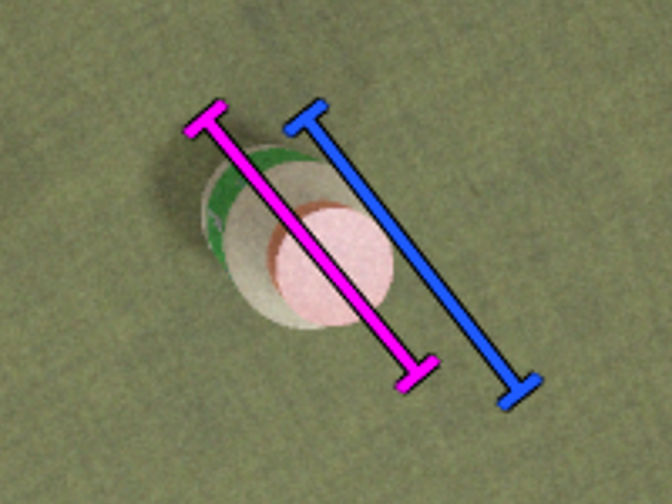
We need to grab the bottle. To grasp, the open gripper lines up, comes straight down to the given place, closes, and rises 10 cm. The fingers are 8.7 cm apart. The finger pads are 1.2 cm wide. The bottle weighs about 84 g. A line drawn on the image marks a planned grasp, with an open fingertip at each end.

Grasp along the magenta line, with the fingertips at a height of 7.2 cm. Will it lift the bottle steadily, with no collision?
Yes.
